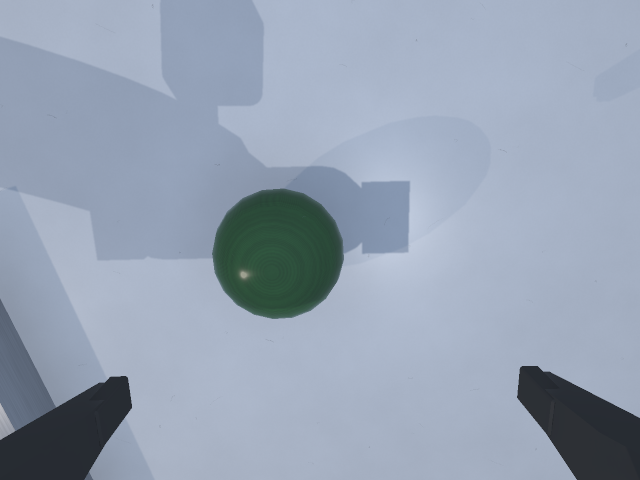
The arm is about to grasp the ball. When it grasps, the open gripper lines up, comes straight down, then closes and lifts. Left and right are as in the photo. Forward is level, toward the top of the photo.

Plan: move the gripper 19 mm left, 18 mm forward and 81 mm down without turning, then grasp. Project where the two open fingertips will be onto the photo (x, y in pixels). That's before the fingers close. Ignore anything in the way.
(168, 253) and (395, 247)

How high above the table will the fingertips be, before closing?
29 mm

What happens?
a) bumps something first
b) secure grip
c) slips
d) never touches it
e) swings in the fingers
b
